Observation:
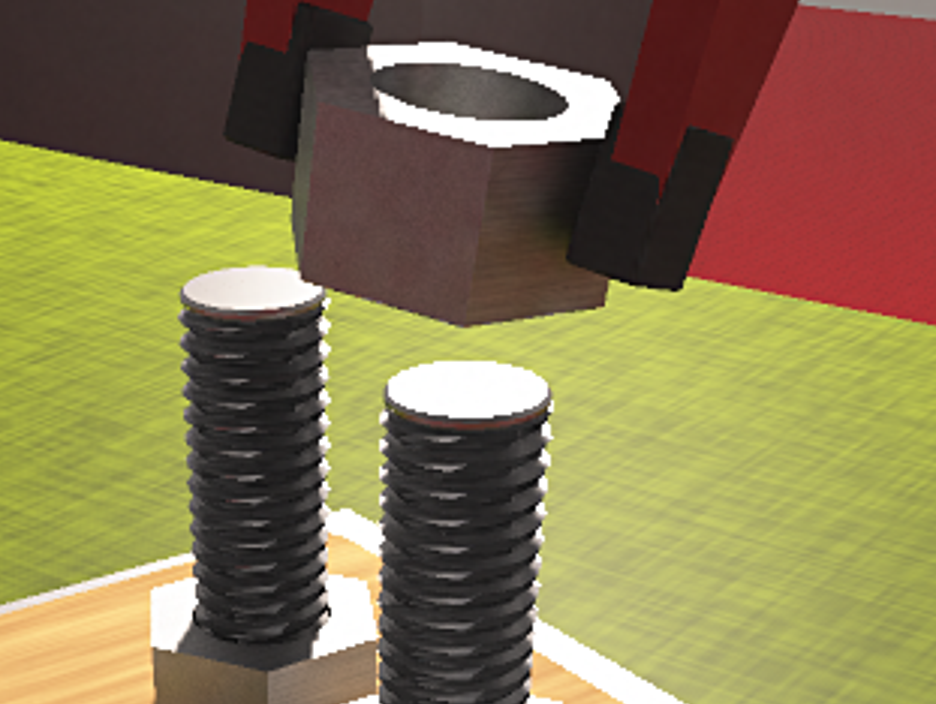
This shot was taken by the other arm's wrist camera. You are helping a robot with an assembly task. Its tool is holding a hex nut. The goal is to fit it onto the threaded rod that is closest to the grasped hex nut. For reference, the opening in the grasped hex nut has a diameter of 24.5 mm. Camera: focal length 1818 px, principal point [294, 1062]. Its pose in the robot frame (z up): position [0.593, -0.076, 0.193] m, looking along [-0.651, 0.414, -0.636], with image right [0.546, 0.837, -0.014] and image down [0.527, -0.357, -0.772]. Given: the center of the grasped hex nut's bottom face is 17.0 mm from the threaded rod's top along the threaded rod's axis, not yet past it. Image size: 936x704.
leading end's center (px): [443, 264]
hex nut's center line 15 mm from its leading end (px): [462, 138]
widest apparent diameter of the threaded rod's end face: 160 px
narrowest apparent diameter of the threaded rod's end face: 56 px
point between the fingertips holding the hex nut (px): [443, 212]
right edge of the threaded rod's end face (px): [547, 389]
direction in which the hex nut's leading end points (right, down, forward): [-0.10, 0.74, 0.67]
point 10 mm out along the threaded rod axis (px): [471, 312]
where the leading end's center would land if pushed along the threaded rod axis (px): [438, 396]
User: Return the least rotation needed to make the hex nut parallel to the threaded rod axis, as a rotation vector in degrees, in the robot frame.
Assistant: [4, -6, 0]
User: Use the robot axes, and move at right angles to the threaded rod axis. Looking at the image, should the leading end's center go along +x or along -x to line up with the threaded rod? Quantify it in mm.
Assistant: 0.4 mm -x
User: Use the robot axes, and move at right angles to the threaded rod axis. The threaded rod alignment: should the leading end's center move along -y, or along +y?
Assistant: +y
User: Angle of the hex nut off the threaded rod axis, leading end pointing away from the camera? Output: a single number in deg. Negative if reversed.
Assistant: +2
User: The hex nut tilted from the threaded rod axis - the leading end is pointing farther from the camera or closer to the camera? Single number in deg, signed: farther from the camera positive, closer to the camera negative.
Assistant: +2
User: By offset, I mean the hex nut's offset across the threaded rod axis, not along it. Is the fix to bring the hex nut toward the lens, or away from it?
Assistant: Away from the lens, 3.6 mm.
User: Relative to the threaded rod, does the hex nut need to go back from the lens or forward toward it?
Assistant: Back from the lens, 3.6 mm.
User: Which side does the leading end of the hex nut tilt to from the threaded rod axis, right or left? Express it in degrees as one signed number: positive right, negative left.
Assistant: -7
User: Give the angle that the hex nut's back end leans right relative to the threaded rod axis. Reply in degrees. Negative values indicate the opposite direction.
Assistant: +7
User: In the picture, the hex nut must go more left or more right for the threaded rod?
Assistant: More right
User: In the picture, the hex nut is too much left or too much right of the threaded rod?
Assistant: Too much left
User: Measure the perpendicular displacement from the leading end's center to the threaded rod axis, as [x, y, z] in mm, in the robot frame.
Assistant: [-0.4, 5.3, 0.0]
